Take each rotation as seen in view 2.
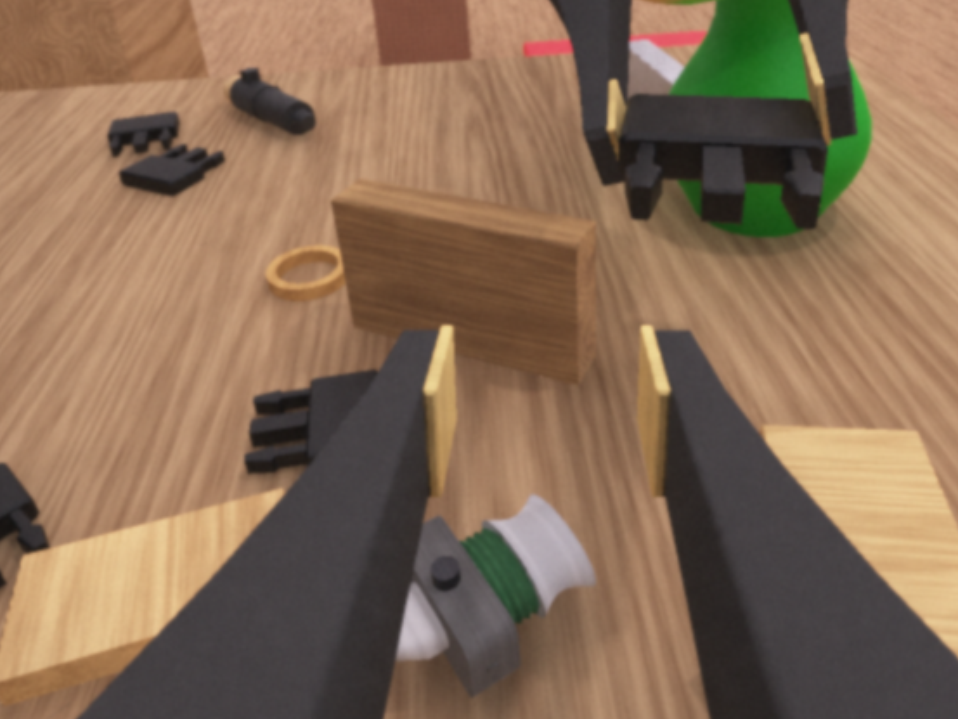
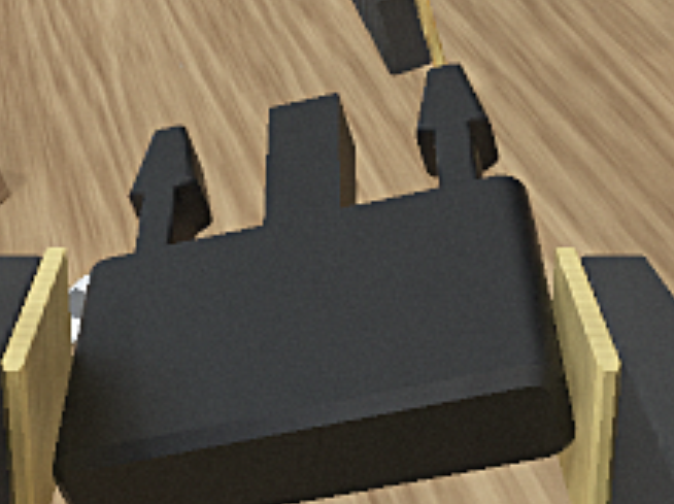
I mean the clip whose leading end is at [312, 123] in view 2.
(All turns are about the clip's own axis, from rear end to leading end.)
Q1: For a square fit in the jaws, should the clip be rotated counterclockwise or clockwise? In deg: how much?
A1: Clockwise, 16°
